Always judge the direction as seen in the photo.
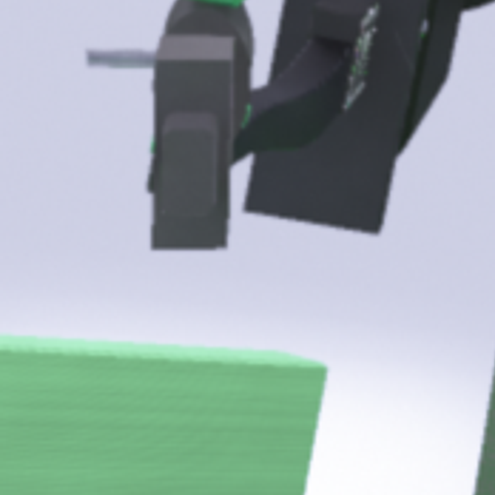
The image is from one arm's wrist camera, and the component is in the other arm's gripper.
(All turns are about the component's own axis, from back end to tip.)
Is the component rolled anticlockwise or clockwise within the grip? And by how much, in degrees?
8° anticlockwise
